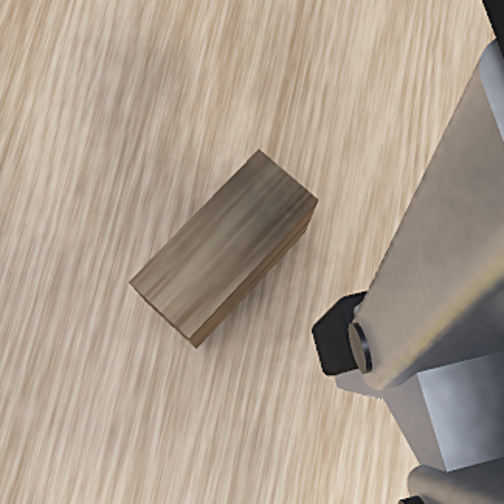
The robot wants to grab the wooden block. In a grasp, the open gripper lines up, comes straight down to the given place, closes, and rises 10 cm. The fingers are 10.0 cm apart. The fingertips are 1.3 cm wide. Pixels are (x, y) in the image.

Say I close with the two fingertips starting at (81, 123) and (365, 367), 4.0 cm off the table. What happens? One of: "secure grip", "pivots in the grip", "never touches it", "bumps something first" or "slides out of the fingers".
never touches it
